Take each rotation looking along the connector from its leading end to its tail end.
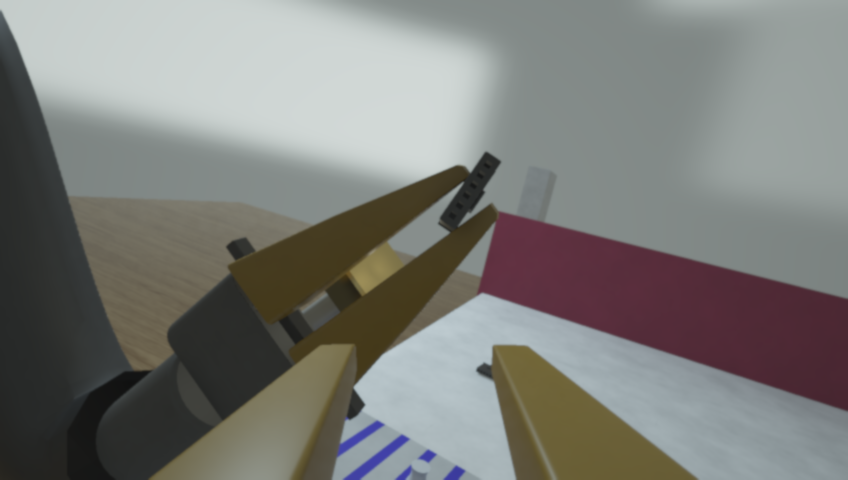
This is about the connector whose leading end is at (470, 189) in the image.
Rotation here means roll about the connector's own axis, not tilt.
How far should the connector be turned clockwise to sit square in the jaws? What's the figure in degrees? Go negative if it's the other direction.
19

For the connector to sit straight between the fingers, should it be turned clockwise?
Yes
